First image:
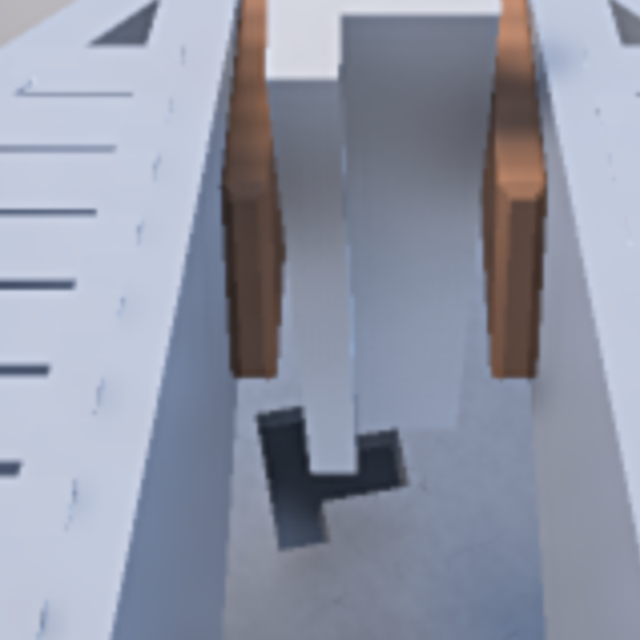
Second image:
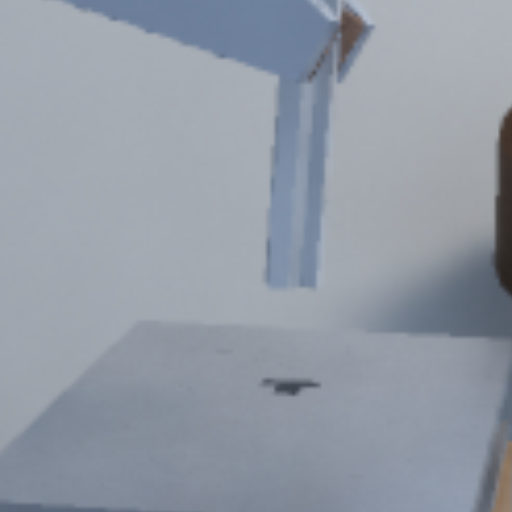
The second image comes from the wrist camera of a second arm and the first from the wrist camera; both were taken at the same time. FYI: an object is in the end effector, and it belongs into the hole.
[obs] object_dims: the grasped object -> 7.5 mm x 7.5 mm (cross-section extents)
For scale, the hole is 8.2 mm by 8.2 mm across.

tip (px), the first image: [384, 401]
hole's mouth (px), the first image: [335, 469]
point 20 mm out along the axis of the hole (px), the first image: [362, 365]
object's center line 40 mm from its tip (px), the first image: [384, 52]
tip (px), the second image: [286, 286]
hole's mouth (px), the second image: [288, 387]
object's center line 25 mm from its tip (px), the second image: [300, 97]
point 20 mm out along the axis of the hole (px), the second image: [292, 242]
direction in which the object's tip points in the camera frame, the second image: [-0.06, 0.95, 0.29]
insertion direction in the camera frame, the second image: [-0.01, 0.93, 0.37]
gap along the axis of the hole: 14.3 mm
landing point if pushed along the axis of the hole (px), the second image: [283, 389]
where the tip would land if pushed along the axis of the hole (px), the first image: [362, 471]
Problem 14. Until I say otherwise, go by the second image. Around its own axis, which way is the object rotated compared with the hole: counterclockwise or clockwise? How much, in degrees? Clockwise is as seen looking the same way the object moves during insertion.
clockwise, 11.5 degrees
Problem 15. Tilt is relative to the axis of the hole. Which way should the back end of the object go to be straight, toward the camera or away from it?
Toward the camera, by 4.5°.
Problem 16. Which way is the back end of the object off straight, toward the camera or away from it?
Away from the camera, by 4.5°.
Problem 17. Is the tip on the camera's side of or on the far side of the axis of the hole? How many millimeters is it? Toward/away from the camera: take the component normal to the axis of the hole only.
camera's side, 1.5 mm
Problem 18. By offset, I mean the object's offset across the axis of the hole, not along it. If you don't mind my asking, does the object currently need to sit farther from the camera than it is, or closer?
farther
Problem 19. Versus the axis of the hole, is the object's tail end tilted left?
no
